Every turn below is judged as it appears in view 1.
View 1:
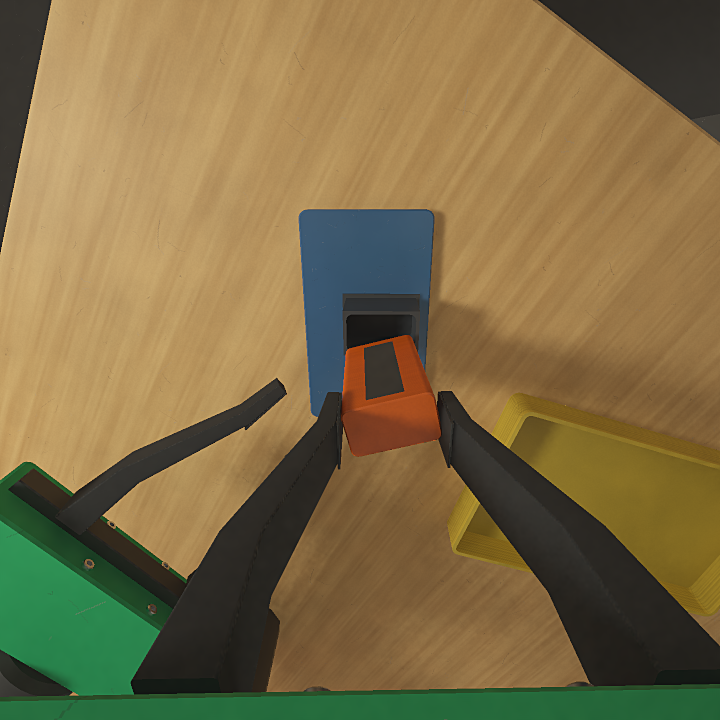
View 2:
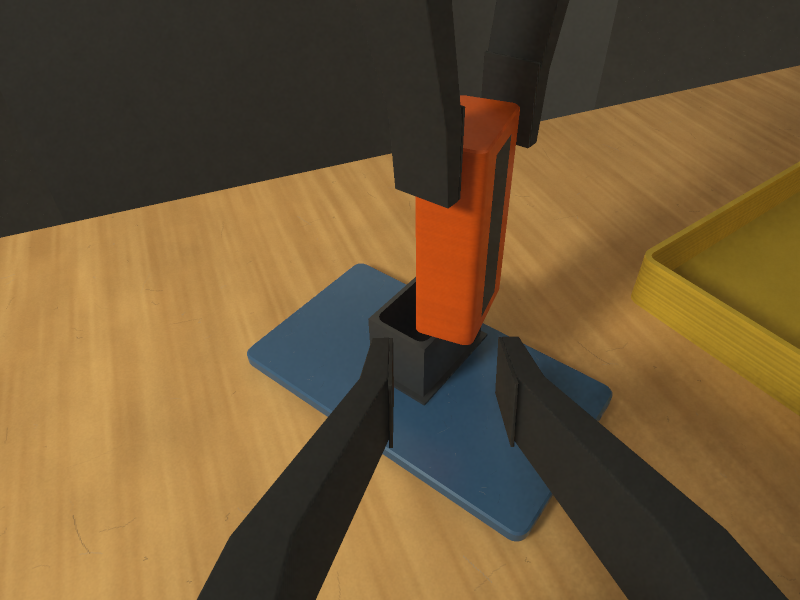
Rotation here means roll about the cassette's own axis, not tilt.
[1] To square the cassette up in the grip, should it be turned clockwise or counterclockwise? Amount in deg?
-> 14 degrees clockwise
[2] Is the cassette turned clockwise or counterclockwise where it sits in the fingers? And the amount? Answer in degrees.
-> 14 degrees counterclockwise
